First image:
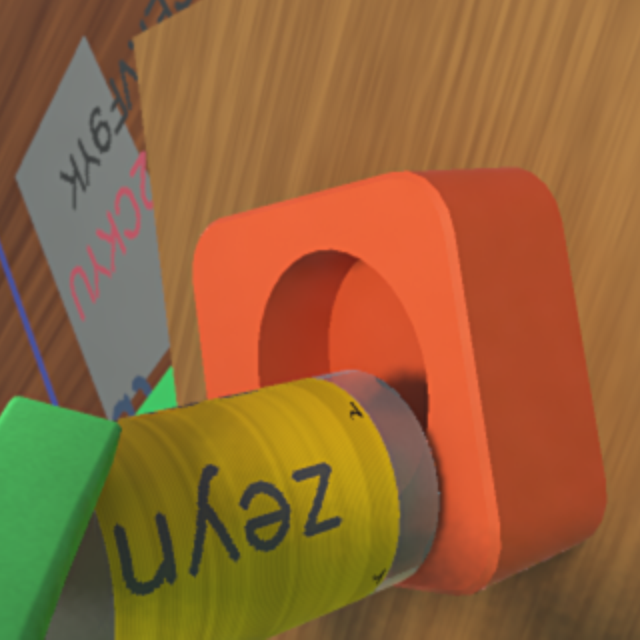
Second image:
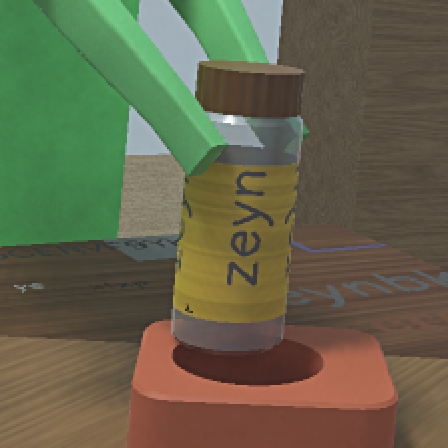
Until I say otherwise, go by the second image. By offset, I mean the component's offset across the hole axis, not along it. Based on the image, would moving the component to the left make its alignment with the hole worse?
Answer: Yes
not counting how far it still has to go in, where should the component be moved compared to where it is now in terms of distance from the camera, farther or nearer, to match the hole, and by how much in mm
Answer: nearer, 14 mm
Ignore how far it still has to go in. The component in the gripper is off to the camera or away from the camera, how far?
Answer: Away from the camera, 14 mm.
